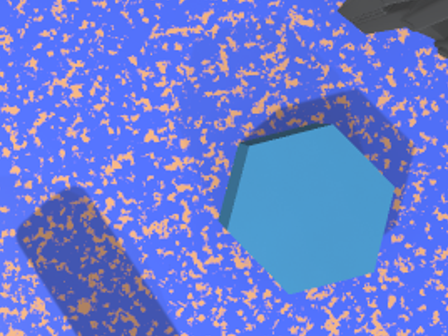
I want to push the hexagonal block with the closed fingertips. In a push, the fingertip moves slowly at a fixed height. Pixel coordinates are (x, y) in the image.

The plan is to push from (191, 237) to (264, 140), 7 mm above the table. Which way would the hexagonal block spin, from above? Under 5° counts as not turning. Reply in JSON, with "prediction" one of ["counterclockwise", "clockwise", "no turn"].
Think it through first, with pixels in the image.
In the image, it goes mostly up.
The center of mass is at (303, 204).
The push's line passes left of the center of mass.
Pushing up, left of the center of mass, turns it clockwise.
Answer: {"prediction": "clockwise"}
